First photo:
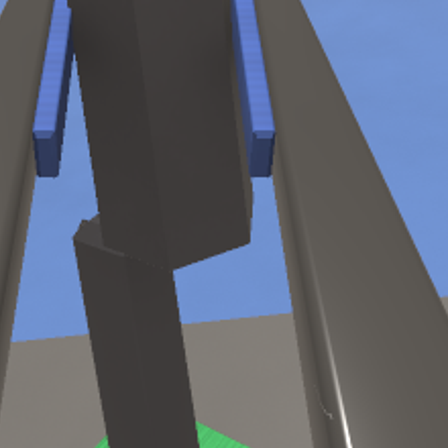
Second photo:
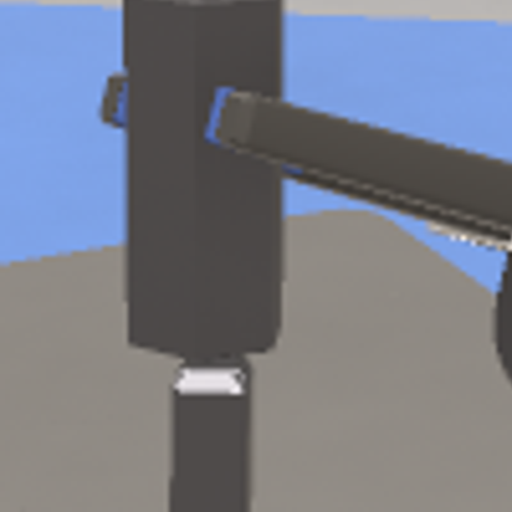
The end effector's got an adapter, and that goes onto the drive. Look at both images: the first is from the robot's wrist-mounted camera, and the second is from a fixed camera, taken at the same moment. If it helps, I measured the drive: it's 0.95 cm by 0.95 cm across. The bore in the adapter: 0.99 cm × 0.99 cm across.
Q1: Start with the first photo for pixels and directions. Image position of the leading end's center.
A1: (181, 222)

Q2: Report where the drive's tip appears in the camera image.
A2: (116, 215)

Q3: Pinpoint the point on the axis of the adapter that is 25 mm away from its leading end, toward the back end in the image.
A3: (157, 40)

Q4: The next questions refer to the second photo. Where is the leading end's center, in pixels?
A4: (205, 335)

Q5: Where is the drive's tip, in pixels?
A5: (213, 363)

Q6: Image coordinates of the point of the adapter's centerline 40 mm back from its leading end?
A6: (205, 26)

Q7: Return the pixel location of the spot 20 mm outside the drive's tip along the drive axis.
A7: (215, 208)

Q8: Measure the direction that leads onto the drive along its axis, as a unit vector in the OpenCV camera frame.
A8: [-0.03, 0.94, 0.33]

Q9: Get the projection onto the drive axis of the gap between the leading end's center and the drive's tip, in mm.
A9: 0 mm

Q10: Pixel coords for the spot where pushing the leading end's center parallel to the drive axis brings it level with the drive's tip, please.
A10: (205, 337)

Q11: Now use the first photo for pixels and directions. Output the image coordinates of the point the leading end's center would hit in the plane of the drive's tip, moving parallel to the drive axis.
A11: (181, 224)

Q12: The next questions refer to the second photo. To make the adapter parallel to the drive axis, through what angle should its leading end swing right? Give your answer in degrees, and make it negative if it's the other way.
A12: -1

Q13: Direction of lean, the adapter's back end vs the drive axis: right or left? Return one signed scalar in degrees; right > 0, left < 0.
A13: -1

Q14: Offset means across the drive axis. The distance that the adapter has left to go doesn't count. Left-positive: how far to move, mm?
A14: -1 mm

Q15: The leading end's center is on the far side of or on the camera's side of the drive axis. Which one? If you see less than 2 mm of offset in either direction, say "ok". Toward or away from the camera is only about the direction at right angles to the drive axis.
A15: far side

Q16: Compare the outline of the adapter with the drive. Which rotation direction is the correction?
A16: Counterclockwise

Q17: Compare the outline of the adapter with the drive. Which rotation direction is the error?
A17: Clockwise
